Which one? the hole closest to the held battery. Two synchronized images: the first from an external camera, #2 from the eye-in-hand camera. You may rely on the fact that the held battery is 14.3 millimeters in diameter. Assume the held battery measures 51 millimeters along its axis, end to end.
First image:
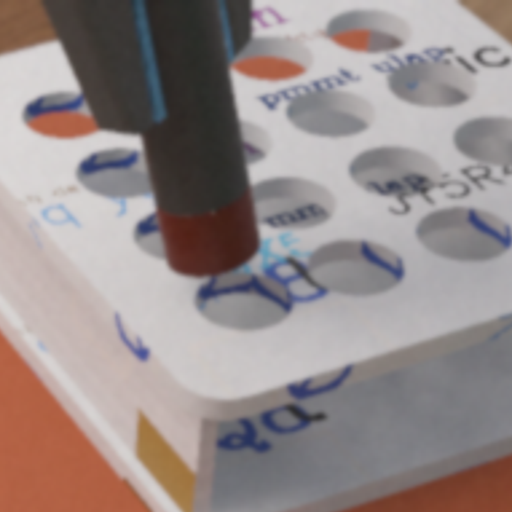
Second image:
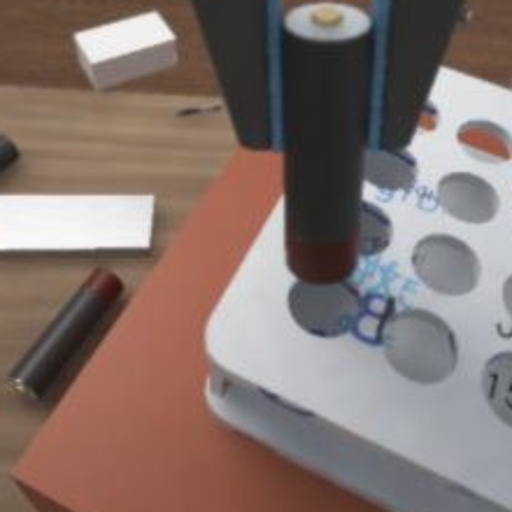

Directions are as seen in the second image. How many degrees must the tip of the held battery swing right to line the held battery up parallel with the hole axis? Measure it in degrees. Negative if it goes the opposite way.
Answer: -8
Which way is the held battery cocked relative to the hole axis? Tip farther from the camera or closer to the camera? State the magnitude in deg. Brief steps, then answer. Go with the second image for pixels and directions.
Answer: Tip at (321, 258)
50 mm back along its center line: (327, 20)
If it were straight, that would be at (365, 65)
The difference has a component of 43.4 px farther from the camera
At about 4.38 px/mm, that's 43.4 / 4.38 = 9.9 mm
Its back end leans asin(9.9 / 50) = 11° that way, so its tip points closer to the camera
=> 11° closer
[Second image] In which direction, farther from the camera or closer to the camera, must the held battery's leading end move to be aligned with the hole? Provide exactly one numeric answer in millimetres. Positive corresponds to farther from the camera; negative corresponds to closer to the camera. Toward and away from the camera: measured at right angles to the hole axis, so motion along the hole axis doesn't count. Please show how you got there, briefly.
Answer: The second image: tip at (321, 258), hole at (325, 301)
The first image: tip at (213, 253), hole at (243, 301)
Let g be the gap along the axis, d the offset away from the second image's camera, and s the offset to the right in the second image
s ≈ -2.6 mm
In the second image it looks 7.5 mm out along the axis: 0.49 g + 0.87 d + 0.02 s = 7.5
In the first image it looks 6.7 mm out along the axis: 0.82 g + 0.42 d + 0.4 s = 6.7
Solving: g = 7.0 mm, d = 4.7 mm
=> -4.7
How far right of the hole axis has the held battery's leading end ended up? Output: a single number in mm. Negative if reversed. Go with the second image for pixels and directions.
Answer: -2.6
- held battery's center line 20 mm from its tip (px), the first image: (190, 133)
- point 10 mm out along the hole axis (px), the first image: (249, 245)
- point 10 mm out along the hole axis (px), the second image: (332, 275)
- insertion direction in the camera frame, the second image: [-0.10, 0.69, 0.72]
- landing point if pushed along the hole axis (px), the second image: (317, 277)
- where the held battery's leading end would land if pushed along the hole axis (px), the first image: (210, 293)
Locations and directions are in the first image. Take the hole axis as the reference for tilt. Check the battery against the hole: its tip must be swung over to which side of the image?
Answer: Left
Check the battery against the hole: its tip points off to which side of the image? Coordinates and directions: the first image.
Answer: Right
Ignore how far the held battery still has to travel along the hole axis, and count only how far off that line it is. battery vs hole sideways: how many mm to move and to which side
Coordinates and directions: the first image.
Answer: 5.1 mm, right
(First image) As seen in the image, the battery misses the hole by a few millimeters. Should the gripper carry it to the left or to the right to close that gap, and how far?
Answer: To the right, 5.1 mm
